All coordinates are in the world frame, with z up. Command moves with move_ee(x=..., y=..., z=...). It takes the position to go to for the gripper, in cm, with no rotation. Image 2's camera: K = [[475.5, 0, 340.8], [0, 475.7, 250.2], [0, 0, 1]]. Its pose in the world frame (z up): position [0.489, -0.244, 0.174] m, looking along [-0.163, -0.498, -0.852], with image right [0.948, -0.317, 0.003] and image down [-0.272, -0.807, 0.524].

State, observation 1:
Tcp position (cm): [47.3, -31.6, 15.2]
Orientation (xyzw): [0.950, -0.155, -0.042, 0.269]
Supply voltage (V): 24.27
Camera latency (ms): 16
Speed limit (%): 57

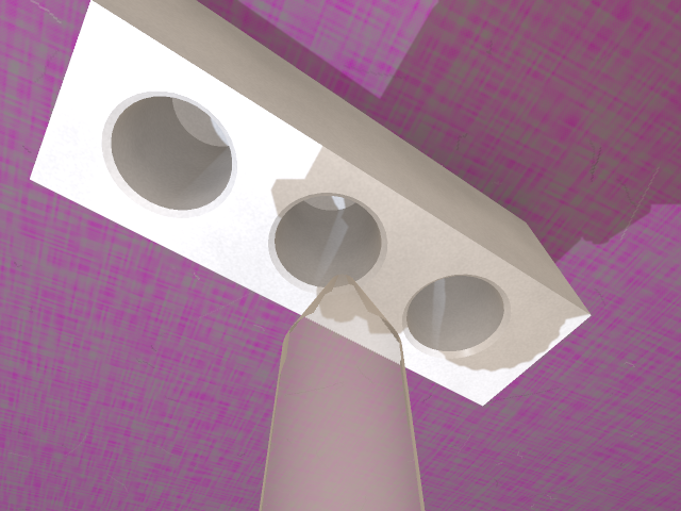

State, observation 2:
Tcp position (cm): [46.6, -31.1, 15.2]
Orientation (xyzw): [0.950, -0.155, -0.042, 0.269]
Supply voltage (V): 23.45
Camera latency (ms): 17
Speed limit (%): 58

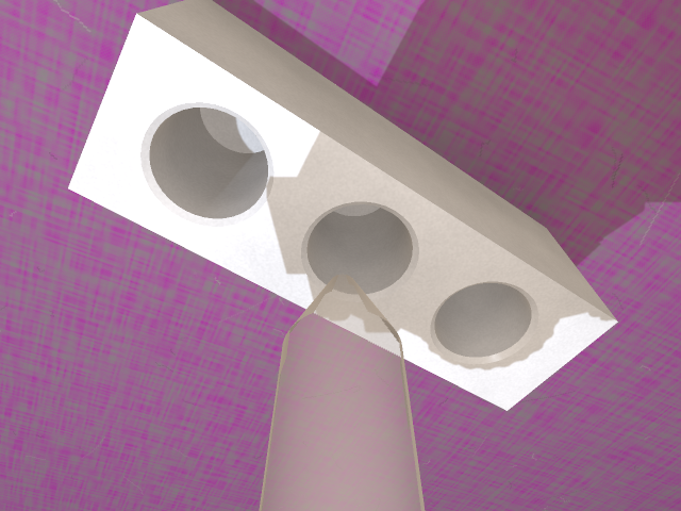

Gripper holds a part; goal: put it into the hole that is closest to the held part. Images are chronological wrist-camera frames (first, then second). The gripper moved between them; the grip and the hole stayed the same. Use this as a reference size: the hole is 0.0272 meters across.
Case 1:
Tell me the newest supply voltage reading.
23.45 V
